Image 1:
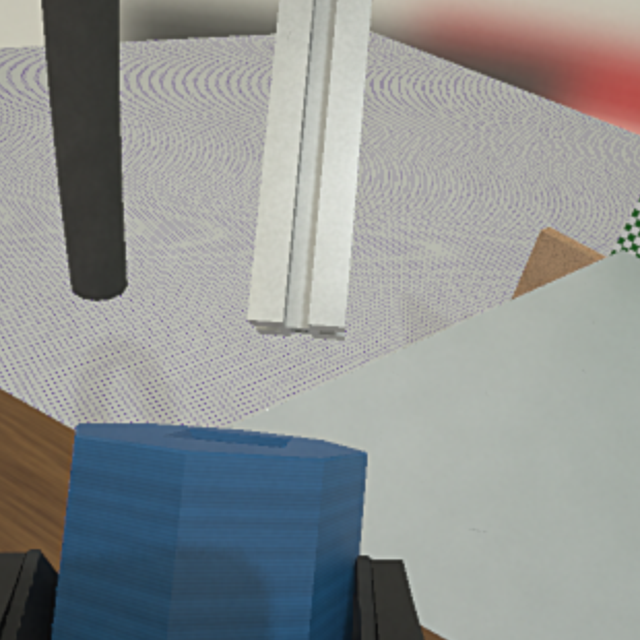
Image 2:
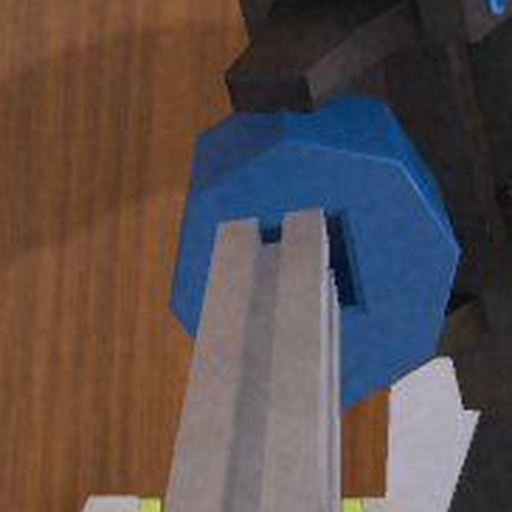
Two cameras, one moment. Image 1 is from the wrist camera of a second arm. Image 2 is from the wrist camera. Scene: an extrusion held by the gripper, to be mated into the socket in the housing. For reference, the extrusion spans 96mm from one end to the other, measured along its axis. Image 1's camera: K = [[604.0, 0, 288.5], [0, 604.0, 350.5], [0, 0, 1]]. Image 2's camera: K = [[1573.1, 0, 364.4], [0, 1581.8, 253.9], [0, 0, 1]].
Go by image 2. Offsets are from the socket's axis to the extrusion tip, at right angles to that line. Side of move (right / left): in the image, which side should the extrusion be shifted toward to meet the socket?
Right
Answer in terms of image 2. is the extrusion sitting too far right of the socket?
no
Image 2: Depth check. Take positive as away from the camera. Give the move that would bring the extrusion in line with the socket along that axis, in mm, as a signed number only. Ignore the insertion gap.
+9
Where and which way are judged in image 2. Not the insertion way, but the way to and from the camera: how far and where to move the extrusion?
9 mm farther from the camera
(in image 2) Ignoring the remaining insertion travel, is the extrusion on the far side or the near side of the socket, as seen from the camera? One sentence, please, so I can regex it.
It is on the near side.
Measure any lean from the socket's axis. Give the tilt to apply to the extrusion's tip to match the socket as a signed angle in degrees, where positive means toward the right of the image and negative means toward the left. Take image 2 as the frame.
-2°
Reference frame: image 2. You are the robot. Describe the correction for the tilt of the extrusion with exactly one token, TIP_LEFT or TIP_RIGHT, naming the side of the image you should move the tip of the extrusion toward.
TIP_LEFT
